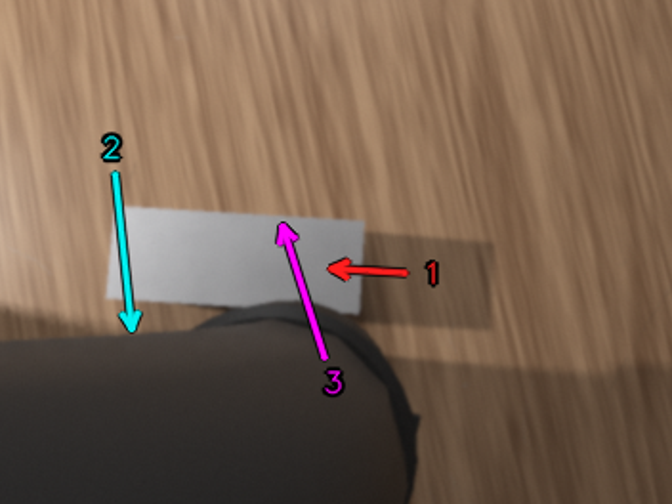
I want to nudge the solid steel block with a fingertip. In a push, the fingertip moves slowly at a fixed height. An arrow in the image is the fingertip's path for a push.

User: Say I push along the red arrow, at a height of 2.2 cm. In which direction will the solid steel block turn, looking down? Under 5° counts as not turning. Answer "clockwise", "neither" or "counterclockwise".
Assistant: neither
